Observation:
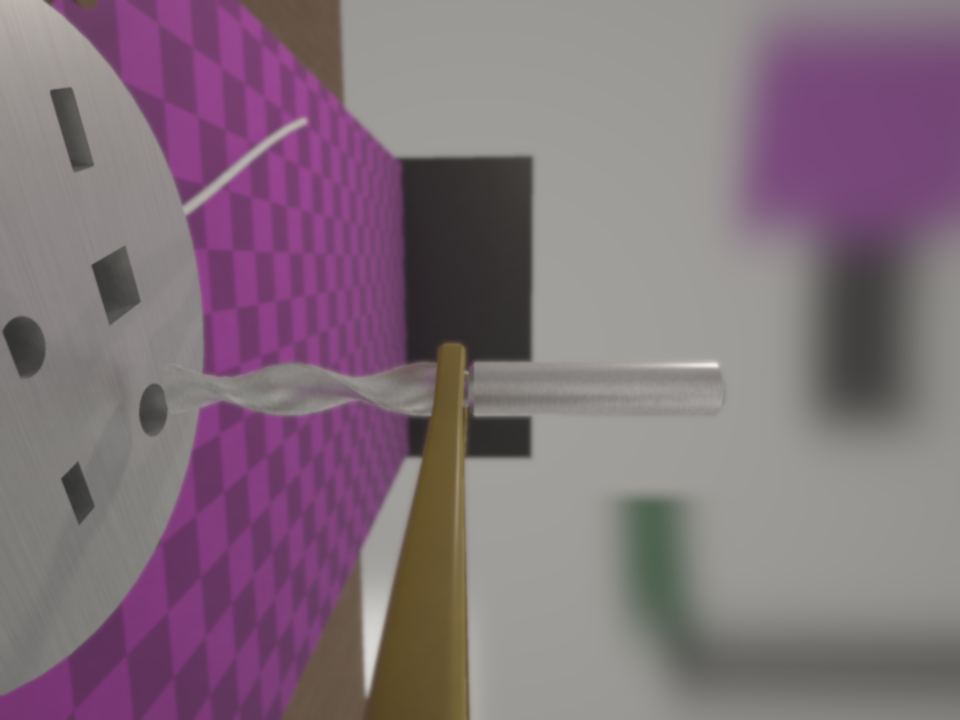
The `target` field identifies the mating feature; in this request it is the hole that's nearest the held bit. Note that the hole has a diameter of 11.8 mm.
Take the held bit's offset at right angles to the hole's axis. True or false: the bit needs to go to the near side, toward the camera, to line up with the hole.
False
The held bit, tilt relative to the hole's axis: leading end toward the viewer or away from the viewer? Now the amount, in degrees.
Toward, 1°
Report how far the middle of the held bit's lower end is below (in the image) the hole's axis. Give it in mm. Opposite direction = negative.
-5
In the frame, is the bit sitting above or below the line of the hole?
Above
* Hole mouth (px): (153, 410)
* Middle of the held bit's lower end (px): (170, 388)
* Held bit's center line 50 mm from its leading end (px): (404, 388)
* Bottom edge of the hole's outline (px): (153, 436)
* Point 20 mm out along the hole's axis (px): (243, 410)
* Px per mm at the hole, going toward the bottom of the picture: 4.5
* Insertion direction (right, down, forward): [-1.00, 0.00, 0.03]
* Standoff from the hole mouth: 6 mm
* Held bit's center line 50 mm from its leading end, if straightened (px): (403, 388)
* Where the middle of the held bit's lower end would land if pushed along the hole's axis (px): (141, 388)
